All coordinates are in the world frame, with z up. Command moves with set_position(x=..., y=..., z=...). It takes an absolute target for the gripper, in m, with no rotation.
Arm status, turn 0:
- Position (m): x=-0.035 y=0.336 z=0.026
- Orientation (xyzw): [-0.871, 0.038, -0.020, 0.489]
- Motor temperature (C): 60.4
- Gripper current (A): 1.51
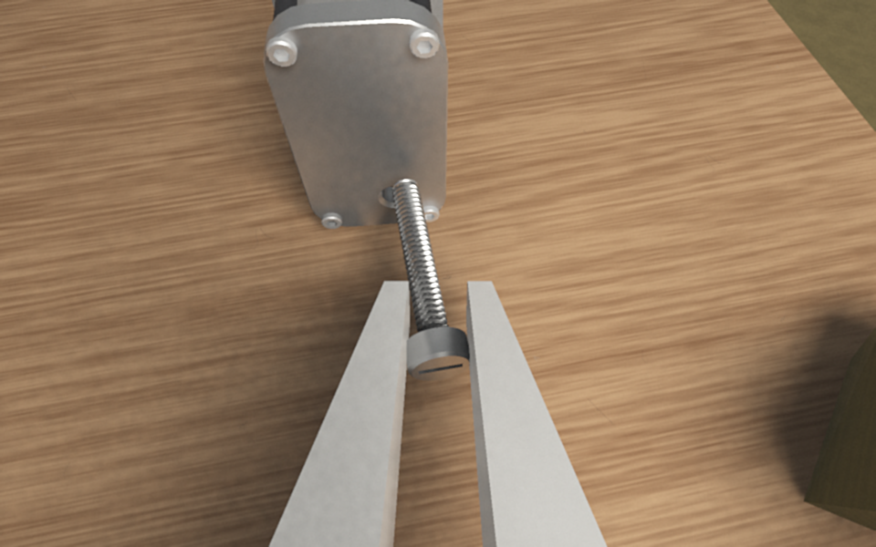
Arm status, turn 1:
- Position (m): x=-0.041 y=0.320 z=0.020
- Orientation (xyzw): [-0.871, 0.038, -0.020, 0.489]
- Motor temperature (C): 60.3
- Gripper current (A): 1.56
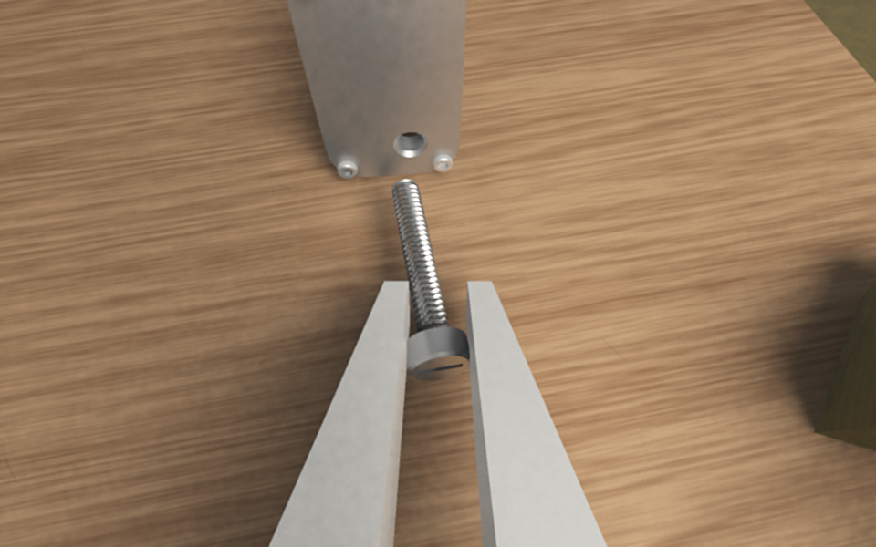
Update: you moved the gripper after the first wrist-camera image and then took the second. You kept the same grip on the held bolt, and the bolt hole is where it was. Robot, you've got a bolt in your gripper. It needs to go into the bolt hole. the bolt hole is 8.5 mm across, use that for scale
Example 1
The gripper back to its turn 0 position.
set_position(x=-0.035, y=0.336, z=0.026)

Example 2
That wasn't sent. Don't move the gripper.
set_position(x=-0.041, y=0.320, z=0.020)
